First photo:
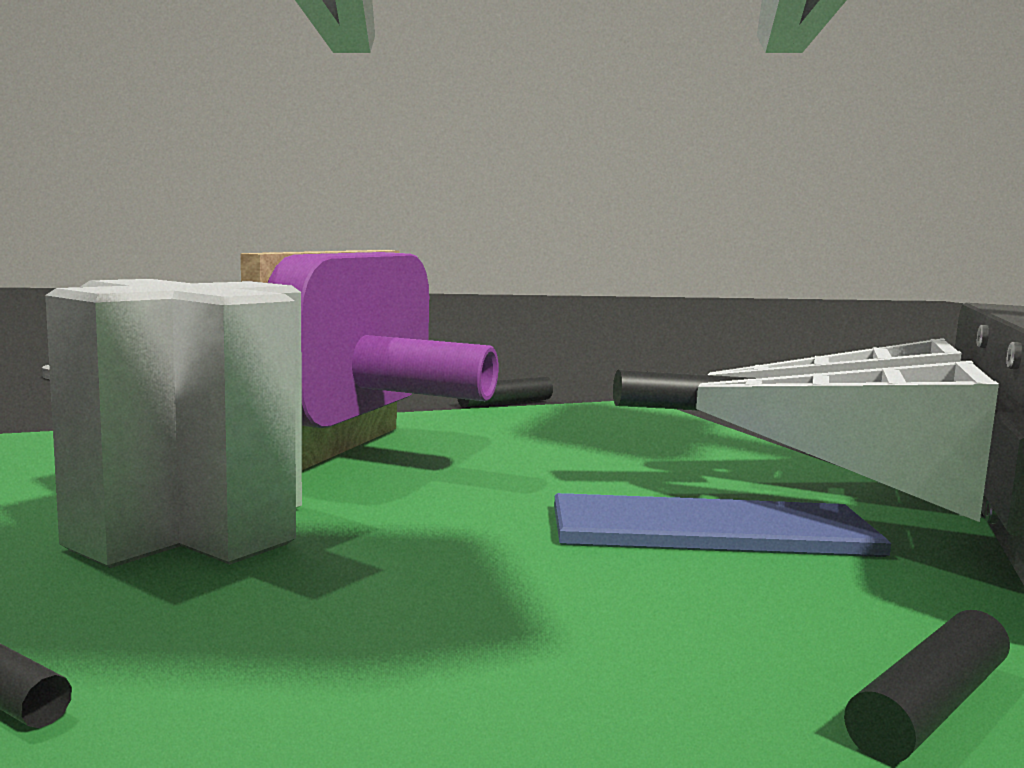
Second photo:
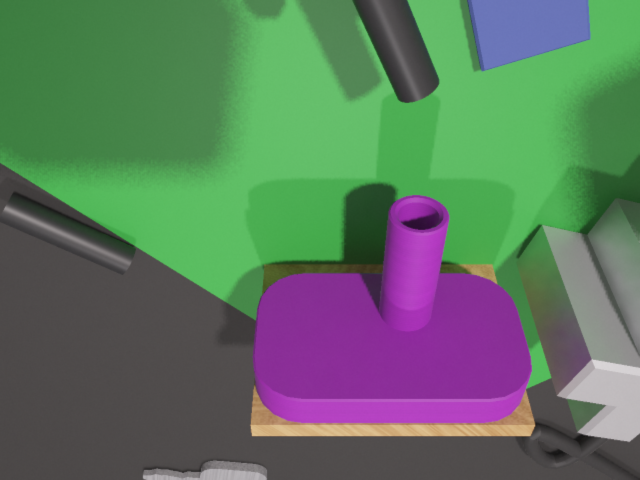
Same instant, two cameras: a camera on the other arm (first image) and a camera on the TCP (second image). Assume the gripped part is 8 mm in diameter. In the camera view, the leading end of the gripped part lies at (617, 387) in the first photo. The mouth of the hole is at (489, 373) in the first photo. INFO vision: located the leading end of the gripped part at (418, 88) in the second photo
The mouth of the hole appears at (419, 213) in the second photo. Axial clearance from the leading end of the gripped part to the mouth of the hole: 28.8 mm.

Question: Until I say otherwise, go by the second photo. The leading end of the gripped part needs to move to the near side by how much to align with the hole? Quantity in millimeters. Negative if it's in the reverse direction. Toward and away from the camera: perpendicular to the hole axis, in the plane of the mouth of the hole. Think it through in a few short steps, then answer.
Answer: The second photo: tip at (418, 88), hole at (419, 213)
The first photo: tip at (617, 387), hole at (489, 373)
Let g be the gap along the axis, d the offset away from the second photo's camera, and s the offset to the right in the second photo
s ≈ -3.3 mm
In the second photo it looks 21.9 mm out along the axis: 0.75 g + 0.66 d + 0.01 s = 21.9
In the first photo it looks 0.4 mm across the axis (down is positive): 1.0 d - 0.01 s = 0.4
Solving: g = 28.9 mm, d = 0.4 mm
Answer: +0.4
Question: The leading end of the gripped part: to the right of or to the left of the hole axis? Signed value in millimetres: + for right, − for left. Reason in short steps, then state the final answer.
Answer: Tip at (418, 88), hole at (419, 213)
Gap along the axis ≈ 28.8 mm
Pushed straight in, it lands at (403, 210)
Its miss has a component of 15.9 px left
Scale that way ≈ 4.85 px/mm
Offset = 15.9 / 4.85 = 3.3 mm
Answer: -3.3
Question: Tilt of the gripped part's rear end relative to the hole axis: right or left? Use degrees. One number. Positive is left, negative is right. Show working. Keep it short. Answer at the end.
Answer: Tip at (418, 88)
10 mm back along its center line: (397, 40)
If it were straight, that would be at (424, 35)
The difference has a component of 26.5 px left
At about 6.0 px/mm, that's 26.5 / 6.0 = 4.4 mm
Its rear end leans asin(4.4 / 10) = 26° that way, so its tip points right
Answer: +26
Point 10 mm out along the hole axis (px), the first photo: (531, 377)
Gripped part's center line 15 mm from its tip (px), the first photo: (683, 391)
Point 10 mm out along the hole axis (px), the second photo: (424, 175)
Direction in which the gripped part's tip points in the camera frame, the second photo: [0.44, 0.67, 0.59]
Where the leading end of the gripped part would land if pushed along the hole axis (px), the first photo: (494, 375)
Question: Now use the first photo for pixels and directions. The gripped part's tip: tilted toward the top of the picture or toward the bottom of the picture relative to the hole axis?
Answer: Down
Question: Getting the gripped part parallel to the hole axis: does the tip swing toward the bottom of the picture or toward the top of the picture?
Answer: Up
